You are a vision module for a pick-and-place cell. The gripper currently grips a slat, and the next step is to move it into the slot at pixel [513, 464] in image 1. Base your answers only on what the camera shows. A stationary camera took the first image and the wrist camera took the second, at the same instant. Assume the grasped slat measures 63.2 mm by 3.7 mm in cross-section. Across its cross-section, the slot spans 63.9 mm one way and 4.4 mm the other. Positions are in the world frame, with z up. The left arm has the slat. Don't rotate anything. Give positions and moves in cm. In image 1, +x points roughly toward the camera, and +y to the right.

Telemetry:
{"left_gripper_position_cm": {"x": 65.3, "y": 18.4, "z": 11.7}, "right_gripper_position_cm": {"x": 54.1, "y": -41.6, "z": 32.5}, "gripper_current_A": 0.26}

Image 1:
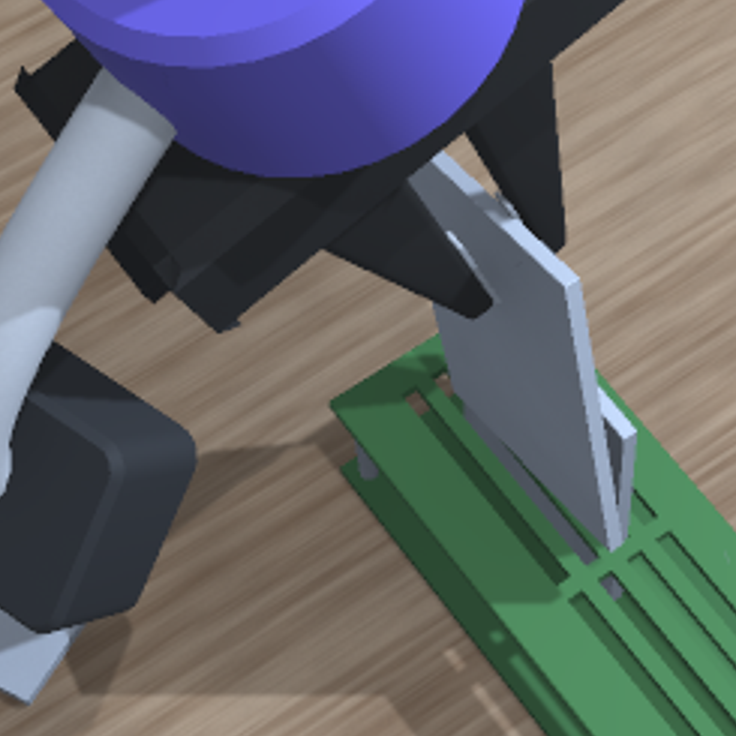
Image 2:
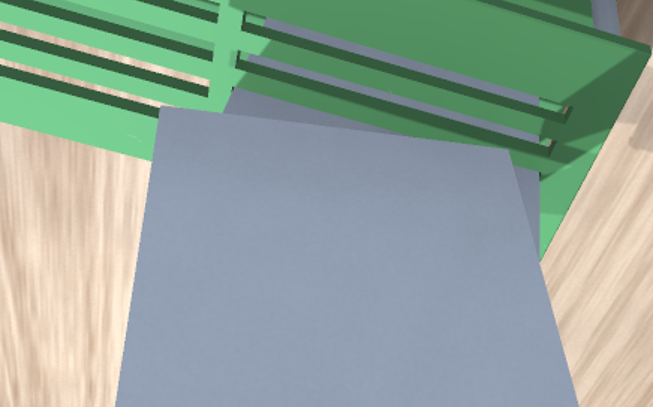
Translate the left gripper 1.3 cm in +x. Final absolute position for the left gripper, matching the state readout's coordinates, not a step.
{"x": 66.6, "y": 18.4, "z": 11.7}
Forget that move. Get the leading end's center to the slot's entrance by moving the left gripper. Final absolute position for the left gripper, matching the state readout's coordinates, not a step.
{"x": 64.7, "y": 17.8, "z": 10.4}
